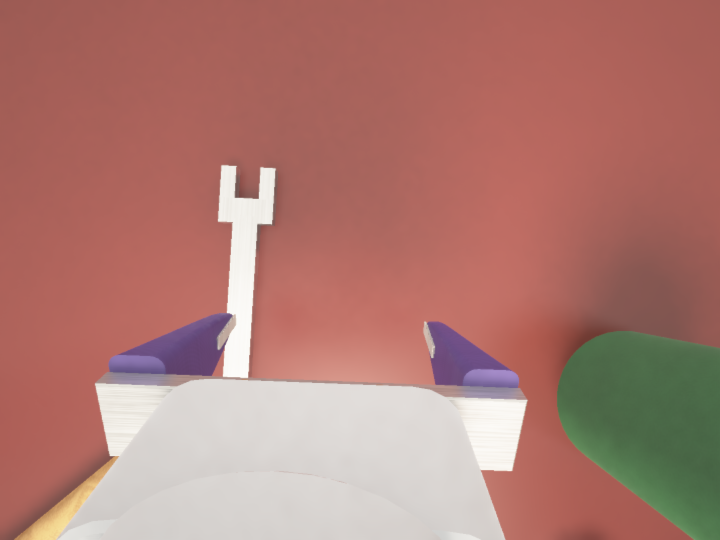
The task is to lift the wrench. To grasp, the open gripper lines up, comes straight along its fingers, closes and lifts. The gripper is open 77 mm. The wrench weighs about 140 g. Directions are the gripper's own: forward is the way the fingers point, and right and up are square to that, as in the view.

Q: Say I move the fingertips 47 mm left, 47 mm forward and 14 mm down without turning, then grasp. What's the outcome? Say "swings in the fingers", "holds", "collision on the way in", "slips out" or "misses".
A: holds
